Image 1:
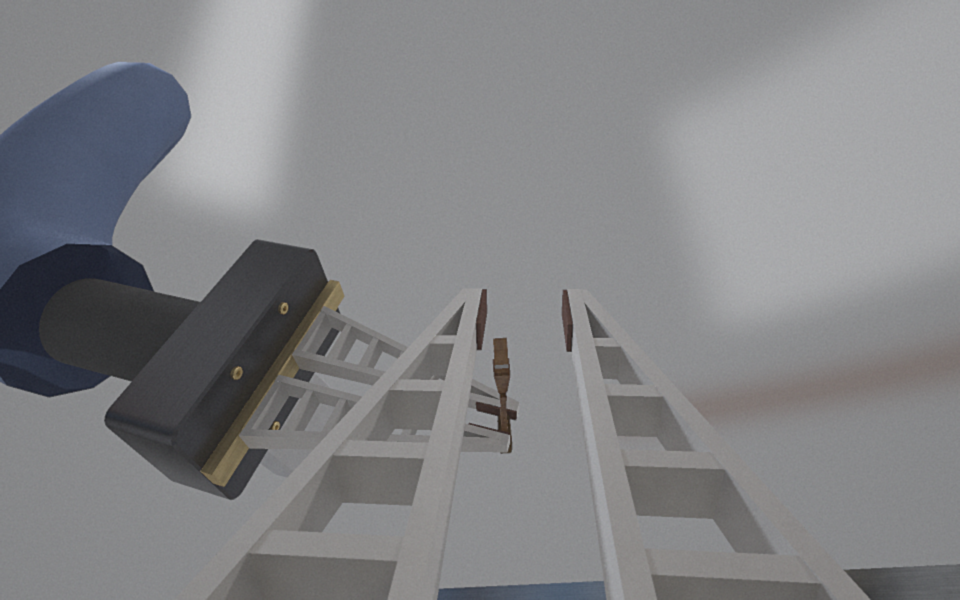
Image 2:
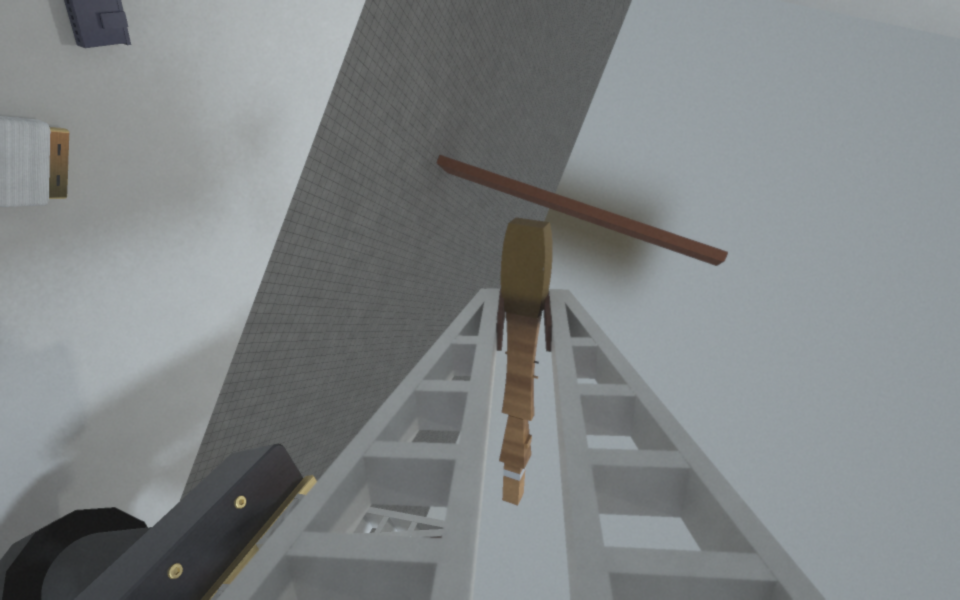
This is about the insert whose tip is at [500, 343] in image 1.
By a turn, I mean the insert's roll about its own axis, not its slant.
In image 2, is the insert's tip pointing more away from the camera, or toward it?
Away

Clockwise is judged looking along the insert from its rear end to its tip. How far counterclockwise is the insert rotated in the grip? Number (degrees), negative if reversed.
-19.1
